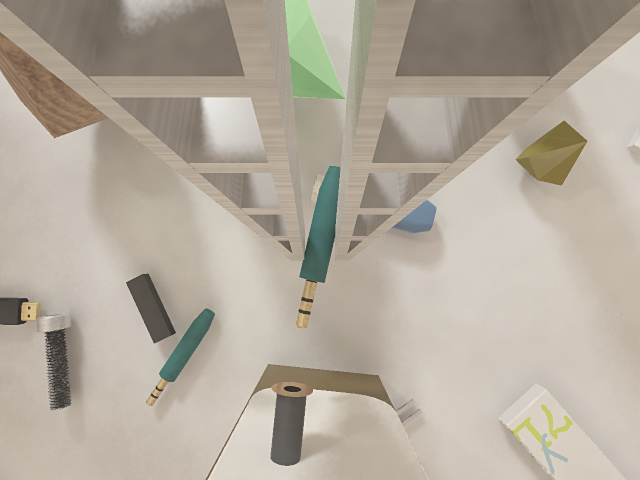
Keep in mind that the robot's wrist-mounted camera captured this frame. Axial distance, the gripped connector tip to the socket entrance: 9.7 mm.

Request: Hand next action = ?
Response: Tilt the gripped connector's rear end 7.2° to the left, pivoting on its leading end. Shift the gripped connector 0.7 mm to the left and 23.2 mm toward the viewer. Then slide it straight in.
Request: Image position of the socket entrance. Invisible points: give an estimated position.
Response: (292, 389)
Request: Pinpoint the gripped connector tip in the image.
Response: (301, 327)
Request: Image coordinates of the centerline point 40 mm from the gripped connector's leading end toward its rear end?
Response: (331, 193)
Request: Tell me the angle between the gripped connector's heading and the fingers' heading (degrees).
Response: 73.3°
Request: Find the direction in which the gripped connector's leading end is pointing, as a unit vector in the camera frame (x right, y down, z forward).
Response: [-0.22, 0.97, -0.05]
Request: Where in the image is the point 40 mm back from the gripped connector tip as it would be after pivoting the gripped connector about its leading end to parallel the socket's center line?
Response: (314, 190)
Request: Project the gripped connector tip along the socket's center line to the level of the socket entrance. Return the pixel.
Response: (297, 361)
